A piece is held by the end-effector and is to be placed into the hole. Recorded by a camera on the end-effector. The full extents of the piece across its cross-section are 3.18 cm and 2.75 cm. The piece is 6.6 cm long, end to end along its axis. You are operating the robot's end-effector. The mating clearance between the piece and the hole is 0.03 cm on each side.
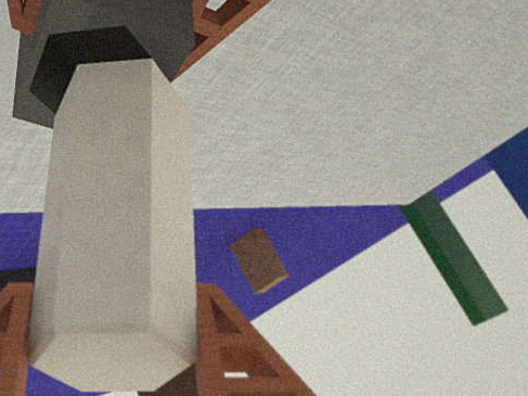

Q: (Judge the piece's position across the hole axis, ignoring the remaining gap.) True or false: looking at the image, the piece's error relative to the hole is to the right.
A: True
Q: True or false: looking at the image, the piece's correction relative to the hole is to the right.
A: False
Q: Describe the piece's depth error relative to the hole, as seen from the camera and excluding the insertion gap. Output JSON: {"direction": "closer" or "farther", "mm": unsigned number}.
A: {"direction": "farther", "mm": 3.5}
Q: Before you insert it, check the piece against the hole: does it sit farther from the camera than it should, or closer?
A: Farther
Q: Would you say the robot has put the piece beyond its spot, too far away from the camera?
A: Yes
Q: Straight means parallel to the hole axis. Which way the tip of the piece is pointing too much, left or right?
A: It points too much to the right.
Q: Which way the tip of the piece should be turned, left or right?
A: It should be turned to the left.
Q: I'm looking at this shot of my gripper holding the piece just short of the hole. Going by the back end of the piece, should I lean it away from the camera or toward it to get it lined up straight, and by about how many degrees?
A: Away from the camera, 4°
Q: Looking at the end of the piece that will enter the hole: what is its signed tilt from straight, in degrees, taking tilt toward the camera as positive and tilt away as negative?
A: -4°
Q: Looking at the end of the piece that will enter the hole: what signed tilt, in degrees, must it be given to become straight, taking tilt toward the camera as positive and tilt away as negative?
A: 4°
